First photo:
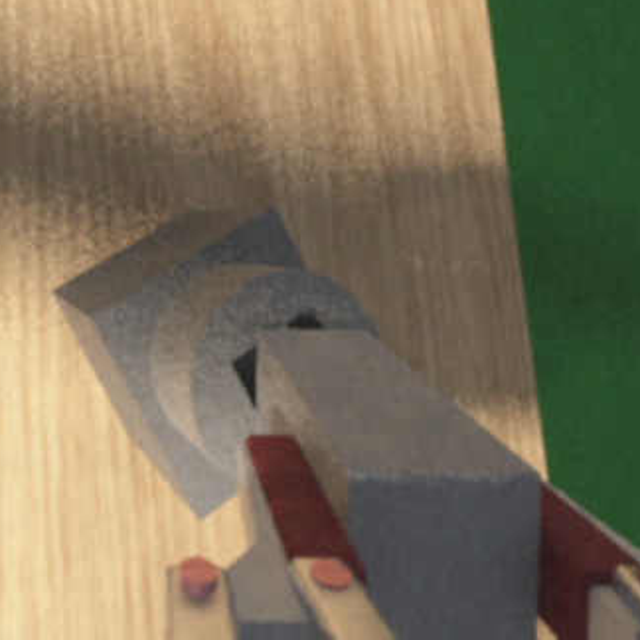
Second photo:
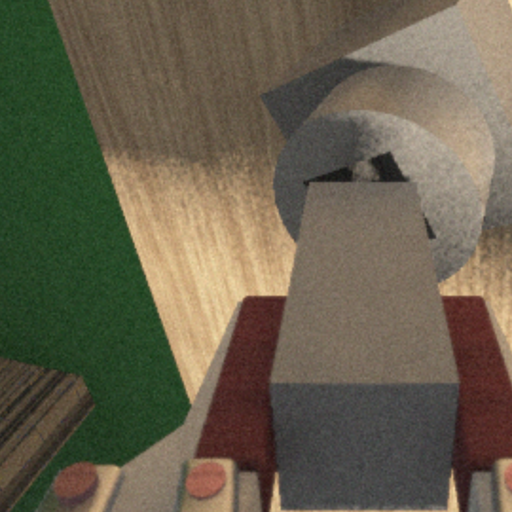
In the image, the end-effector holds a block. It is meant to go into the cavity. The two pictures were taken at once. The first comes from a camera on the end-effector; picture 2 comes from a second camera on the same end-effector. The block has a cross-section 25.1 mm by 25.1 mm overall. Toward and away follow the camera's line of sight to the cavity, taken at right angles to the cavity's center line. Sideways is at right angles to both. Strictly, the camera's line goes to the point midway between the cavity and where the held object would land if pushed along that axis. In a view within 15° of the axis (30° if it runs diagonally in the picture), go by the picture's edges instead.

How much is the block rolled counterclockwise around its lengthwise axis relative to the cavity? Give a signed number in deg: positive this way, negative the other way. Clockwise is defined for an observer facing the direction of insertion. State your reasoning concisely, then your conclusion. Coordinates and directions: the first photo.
Across its tip, its midline runs from [257, 381] to [364, 382]
Matched to the cavity, that would run from [263, 406] to [358, 357]
So it's rolled about 28° clockwise
So: -28
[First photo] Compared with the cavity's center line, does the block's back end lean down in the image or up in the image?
down
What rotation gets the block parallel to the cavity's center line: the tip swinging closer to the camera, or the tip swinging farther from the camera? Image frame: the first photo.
closer
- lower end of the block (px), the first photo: [310, 382]
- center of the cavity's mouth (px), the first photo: [296, 379]
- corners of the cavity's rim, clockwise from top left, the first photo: [230, 362], [312, 306], [359, 396], [279, 456]
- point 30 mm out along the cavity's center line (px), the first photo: [377, 416]
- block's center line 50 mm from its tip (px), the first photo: [400, 507]
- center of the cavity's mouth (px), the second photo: [369, 209]
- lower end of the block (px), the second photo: [362, 228]
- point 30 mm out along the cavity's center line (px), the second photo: [328, 288]
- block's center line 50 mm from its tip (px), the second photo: [363, 382]
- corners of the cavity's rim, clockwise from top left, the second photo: [302, 181], [390, 151], [437, 238], [350, 260]
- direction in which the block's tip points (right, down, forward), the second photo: [0.00, -0.40, 0.92]
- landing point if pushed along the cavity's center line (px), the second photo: [370, 213]
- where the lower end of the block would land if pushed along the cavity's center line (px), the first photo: [295, 375]
